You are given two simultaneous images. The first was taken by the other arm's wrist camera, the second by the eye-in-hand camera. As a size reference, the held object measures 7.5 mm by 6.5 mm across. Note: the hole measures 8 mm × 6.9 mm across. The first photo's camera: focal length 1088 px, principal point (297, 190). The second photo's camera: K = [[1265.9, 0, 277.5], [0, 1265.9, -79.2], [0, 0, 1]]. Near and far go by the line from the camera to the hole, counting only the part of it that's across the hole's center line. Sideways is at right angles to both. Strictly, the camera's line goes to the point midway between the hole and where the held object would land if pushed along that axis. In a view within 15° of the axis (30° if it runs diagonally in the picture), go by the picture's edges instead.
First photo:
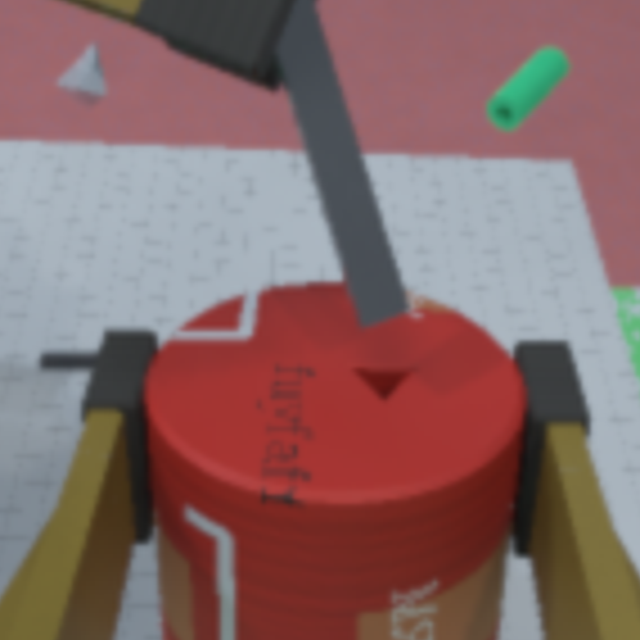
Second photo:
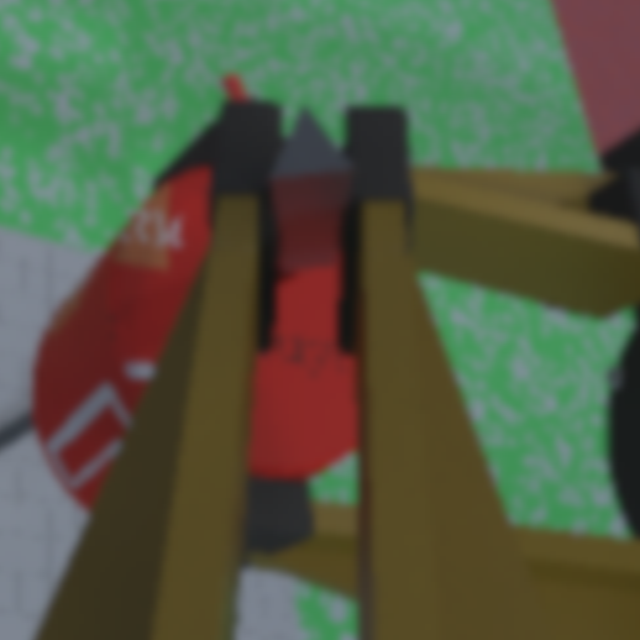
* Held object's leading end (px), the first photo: (377, 321)
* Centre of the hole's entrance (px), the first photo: (383, 376)
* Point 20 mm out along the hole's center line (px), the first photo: (389, 234)
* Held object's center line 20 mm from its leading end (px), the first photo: (328, 163)
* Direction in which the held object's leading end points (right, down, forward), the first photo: [0.30, 0.95, -0.06]
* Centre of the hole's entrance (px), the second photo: (269, 269)
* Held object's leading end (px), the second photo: (307, 254)
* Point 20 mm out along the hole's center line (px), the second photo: (329, 213)
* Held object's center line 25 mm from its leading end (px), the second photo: (307, 231)
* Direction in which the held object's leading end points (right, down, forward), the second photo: [0.02, 0.36, 0.93]
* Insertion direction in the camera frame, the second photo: [-0.43, 0.59, 0.68]
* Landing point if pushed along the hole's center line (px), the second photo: (280, 278)
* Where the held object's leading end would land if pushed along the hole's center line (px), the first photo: (374, 385)
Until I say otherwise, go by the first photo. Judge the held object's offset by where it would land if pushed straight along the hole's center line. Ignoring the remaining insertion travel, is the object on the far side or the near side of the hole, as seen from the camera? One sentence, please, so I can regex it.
It is on the near side.
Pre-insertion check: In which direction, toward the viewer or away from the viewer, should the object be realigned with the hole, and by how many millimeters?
Away from the viewer, 2 mm
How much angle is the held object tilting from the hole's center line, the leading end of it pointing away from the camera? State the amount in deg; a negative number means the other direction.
-26
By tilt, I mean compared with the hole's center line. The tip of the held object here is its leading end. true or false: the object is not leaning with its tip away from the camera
true
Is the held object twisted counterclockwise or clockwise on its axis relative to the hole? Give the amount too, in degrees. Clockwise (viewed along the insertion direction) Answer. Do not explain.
21° clockwise
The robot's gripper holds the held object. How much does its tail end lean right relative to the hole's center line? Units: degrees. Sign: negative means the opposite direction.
-20
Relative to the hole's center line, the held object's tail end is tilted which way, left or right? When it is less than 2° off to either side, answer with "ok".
Left
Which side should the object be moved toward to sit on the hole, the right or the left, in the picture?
right
